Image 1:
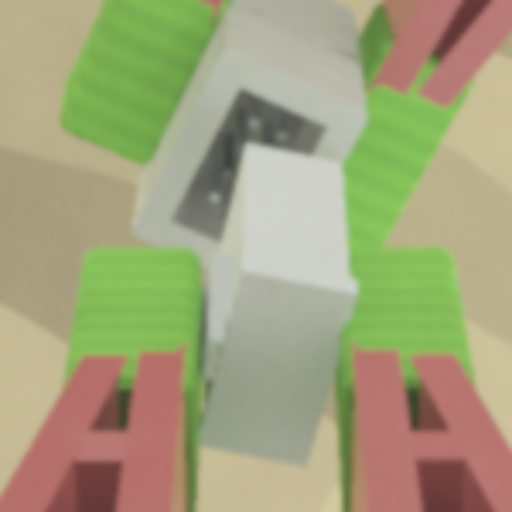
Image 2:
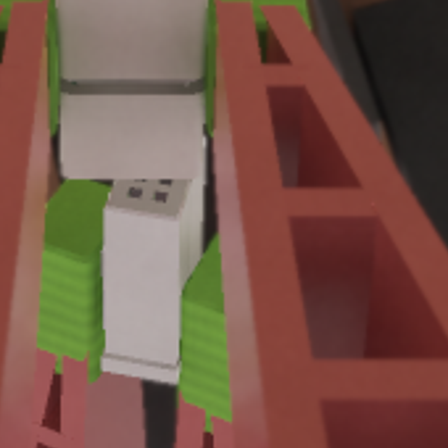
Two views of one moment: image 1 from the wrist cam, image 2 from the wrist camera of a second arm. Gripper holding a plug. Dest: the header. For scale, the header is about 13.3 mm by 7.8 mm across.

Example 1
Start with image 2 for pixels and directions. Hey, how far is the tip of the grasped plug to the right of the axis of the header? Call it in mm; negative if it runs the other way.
+2
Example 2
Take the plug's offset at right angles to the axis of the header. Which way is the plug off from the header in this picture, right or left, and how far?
Right, 2 mm
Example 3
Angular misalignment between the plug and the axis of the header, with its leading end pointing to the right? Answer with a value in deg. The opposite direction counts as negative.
0
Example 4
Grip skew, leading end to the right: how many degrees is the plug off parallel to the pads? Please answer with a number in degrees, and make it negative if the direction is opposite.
0
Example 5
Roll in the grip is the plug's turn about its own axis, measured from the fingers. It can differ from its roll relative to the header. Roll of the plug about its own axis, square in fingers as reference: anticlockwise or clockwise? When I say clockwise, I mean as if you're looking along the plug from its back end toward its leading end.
clockwise
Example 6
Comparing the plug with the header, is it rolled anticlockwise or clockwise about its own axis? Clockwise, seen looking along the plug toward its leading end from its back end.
anticlockwise
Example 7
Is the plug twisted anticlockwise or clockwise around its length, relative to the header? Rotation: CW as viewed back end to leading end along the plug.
anticlockwise
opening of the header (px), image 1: (247, 174)
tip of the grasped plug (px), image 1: (274, 224)
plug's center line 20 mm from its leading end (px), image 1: (275, 355)
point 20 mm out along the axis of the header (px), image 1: (245, 294)
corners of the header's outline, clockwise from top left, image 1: (240, 87), (328, 127), (255, 258), (169, 221)
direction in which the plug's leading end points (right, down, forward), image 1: [0.01, -0.51, 0.86]
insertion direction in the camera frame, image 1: [0.01, -0.51, 0.86]
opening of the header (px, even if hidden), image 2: (131, 115)
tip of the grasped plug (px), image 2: (155, 169)
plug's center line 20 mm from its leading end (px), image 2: (154, 311)
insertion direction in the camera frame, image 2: [0.00, -0.83, -0.56]
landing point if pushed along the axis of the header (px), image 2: (156, 115)
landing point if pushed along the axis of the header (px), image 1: (274, 186)
